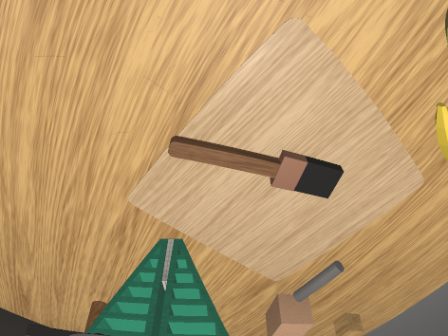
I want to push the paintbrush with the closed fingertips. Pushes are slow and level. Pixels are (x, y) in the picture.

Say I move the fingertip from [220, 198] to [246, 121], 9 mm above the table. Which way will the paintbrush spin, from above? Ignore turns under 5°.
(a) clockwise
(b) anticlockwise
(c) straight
a
